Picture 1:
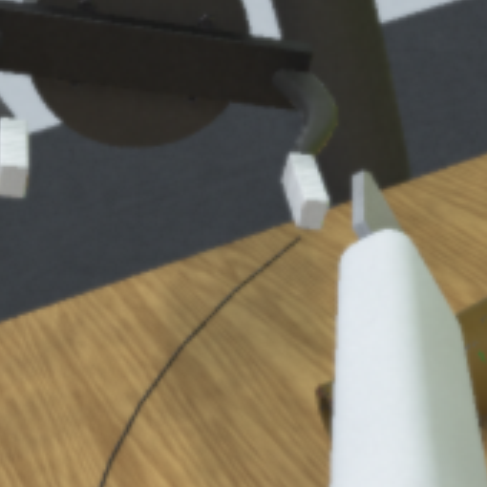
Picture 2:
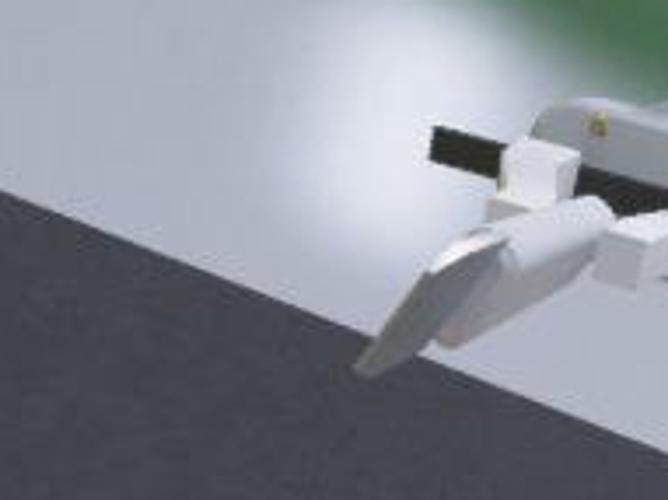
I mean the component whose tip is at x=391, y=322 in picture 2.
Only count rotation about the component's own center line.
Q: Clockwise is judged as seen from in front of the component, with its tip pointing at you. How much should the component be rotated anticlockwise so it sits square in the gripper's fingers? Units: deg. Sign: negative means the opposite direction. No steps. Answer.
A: 28.1
